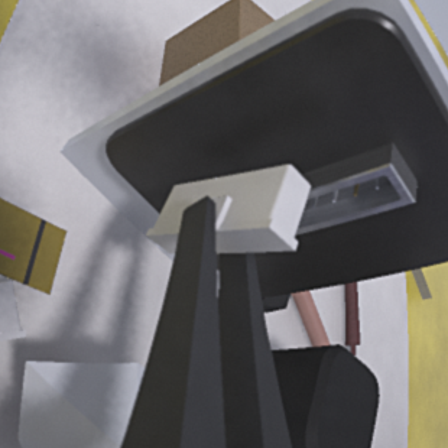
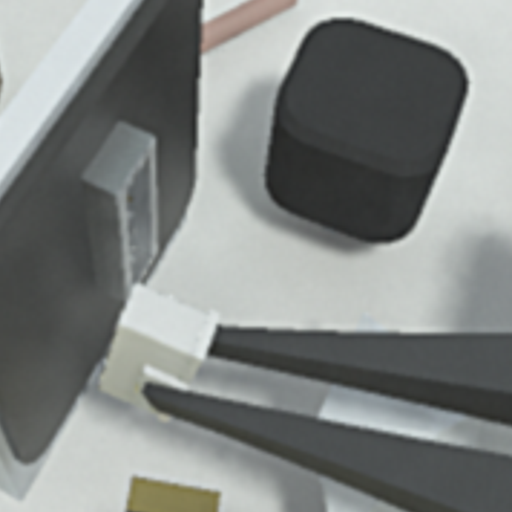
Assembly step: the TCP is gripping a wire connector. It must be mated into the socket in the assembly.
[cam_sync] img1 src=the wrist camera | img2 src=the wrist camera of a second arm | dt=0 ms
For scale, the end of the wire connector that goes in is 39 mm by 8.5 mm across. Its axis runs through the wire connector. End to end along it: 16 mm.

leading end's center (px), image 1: [236, 186]
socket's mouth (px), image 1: [322, 209]
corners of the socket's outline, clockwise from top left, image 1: [250, 215], [386, 174], [402, 199], [269, 236]
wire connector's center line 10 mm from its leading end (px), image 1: [221, 221]
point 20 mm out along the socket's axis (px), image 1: [305, 275]
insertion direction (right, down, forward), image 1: [0.35, -0.61, 0.71]
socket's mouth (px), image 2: [140, 227]
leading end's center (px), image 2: [114, 339]
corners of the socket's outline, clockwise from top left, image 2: [149, 154], [153, 255], [132, 290], [125, 192]
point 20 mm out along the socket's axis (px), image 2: [235, 272]
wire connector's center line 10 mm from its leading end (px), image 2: [163, 360]
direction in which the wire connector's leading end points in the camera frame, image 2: [-0.92, -0.38, 0.07]
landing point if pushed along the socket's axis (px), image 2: [98, 330]
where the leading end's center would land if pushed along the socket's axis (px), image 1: [241, 175]
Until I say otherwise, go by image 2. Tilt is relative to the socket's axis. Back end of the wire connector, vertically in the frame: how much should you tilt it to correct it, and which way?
3°, down
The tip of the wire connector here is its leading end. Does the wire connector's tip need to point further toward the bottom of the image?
No
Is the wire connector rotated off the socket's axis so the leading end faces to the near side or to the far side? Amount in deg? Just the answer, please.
near side, 11°
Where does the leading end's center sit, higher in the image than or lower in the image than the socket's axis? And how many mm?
lower, 21 mm
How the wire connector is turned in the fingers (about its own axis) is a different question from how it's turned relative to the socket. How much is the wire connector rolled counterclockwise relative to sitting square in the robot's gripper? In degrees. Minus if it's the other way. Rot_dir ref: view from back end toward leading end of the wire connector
0
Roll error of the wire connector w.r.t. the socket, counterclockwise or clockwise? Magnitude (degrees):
clockwise, 1°
